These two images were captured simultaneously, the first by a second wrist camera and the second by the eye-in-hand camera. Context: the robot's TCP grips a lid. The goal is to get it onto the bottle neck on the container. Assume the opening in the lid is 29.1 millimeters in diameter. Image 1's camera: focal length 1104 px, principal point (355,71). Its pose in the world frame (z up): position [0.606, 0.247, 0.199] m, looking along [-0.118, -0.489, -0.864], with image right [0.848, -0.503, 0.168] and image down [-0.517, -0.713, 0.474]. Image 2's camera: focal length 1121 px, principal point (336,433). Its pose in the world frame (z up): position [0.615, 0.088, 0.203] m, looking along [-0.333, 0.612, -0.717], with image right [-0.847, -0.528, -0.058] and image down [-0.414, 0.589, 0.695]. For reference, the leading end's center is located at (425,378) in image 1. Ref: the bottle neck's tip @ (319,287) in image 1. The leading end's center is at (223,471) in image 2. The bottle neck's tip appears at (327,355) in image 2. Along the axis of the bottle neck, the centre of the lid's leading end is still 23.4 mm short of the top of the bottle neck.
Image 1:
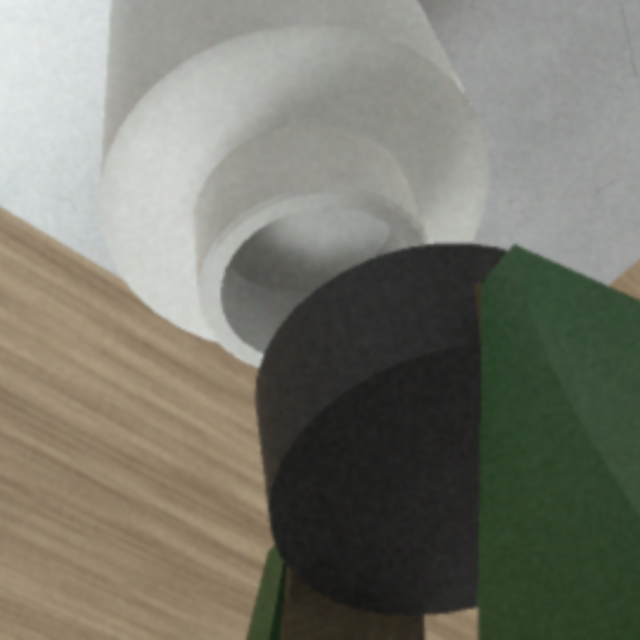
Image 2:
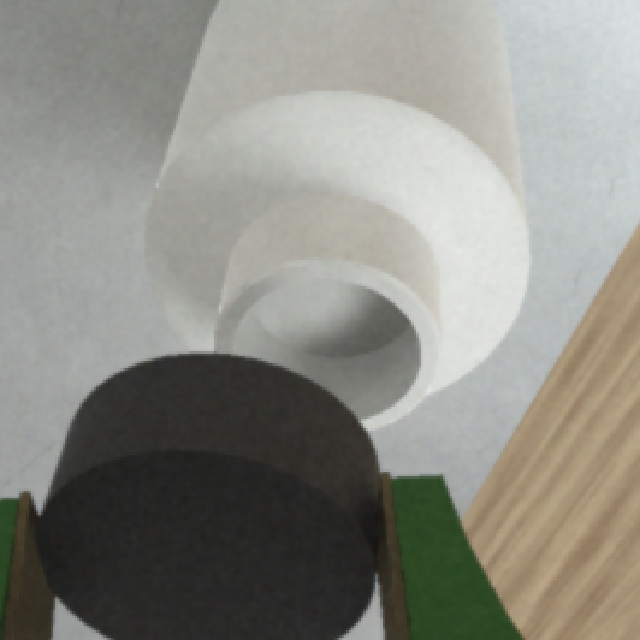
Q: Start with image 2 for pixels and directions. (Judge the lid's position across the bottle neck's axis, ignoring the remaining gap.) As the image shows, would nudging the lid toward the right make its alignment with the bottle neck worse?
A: No

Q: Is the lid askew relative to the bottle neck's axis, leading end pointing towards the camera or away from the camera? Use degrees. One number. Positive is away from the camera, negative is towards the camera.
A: 0.0

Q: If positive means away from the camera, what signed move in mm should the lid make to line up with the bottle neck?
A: +1.9 mm

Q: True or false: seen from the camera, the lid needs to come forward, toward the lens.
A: False
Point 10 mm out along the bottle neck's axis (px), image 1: (331,346)
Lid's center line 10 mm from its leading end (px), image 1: (449,458)
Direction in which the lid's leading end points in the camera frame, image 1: [-0.17, -0.47, 0.86]
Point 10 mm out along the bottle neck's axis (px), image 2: (321,411)
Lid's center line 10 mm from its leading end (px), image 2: (210,543)
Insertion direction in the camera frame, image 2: [0.06, -0.69, 0.72]
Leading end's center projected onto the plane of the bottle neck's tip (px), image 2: (249,332)
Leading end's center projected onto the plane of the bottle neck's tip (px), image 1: (379,234)

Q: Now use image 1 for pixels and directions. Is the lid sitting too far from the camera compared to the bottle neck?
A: No

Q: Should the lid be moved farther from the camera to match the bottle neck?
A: Yes
